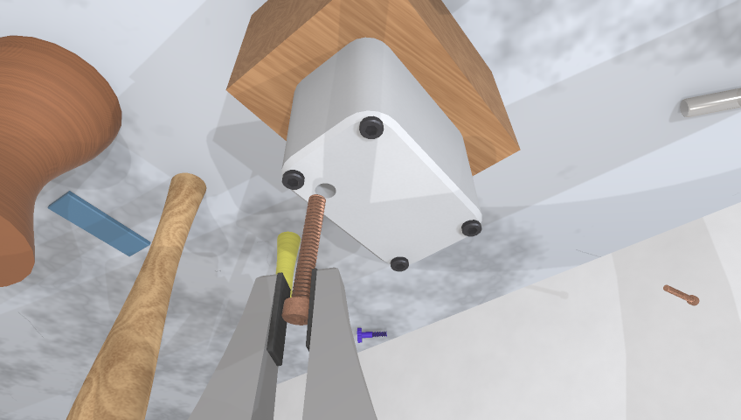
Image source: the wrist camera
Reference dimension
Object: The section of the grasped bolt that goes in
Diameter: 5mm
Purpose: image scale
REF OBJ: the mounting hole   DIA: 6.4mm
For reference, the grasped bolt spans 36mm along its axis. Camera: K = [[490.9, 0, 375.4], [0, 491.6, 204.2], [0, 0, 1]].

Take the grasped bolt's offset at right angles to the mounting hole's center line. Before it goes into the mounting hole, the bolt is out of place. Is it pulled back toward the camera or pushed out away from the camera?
Pulled back

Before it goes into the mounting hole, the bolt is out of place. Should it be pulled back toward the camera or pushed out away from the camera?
Pushed out

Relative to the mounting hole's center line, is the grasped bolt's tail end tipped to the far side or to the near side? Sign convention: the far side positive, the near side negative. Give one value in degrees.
10

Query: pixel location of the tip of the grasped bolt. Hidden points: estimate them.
(317, 199)

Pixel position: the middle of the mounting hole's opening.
(325, 190)

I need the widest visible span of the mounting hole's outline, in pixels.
21

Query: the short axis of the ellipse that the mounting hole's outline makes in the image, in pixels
15

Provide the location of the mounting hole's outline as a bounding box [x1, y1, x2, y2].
[315, 183, 336, 198]

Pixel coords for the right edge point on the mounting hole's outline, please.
(336, 191)

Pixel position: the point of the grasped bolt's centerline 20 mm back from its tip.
(307, 260)

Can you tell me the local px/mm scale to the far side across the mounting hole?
2.4

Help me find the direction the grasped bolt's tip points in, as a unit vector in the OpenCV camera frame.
[0.06, -0.81, 0.58]

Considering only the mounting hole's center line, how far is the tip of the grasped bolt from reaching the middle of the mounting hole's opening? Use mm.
10.0 mm

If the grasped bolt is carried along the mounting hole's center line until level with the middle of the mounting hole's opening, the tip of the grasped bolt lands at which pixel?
(319, 175)

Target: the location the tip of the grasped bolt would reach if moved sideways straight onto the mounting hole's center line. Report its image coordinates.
(324, 214)
